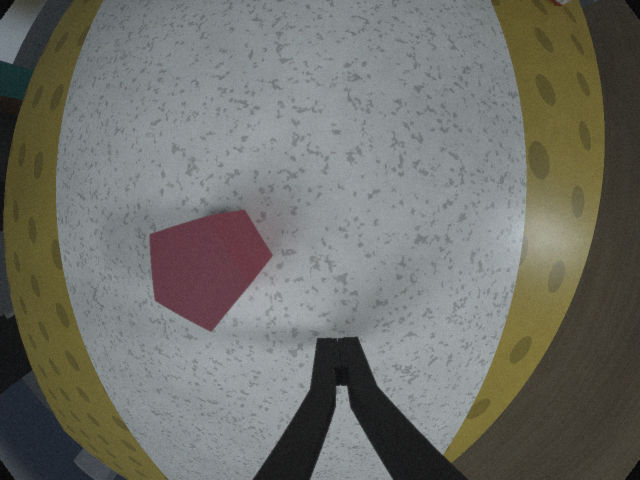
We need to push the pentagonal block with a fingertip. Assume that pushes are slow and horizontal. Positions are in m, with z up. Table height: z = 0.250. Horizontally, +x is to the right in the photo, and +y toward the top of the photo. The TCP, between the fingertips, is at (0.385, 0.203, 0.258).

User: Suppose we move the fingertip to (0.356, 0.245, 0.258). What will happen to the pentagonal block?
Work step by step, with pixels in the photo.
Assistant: The push goes from (337, 347) to (259, 248).
In the photo, it goes mostly up.
The center of mass is at (213, 261). Projected to the push's height, it's at (222, 255).
The push's line passes right of the center of mass.
Pushing up, right of the center of mass, turns it counterclockwise.
Answer: It slides, and turns counterclockwise by about 35° (seen from above).
